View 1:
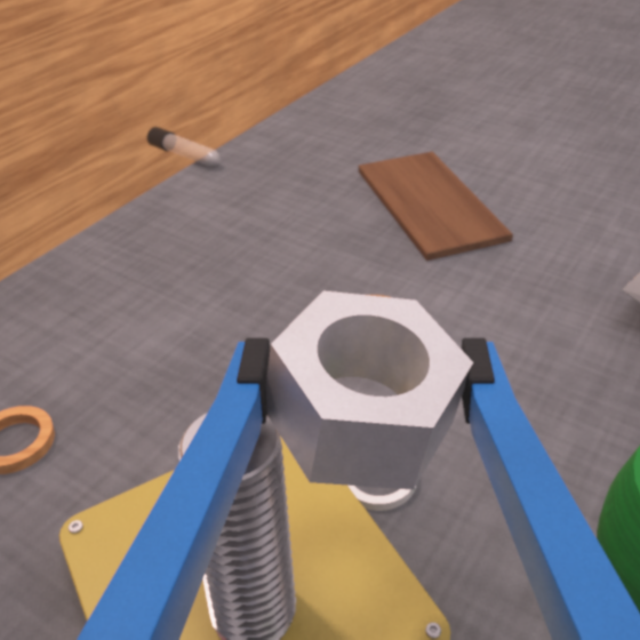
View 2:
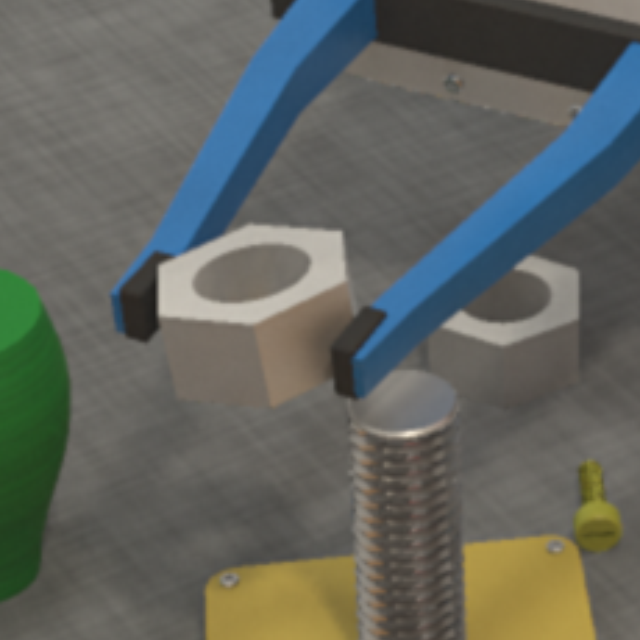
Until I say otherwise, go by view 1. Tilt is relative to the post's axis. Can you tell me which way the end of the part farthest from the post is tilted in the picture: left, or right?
Right
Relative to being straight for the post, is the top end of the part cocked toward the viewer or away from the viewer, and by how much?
Toward the viewer, 3°
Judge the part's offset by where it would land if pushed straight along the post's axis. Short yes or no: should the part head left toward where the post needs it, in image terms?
Yes
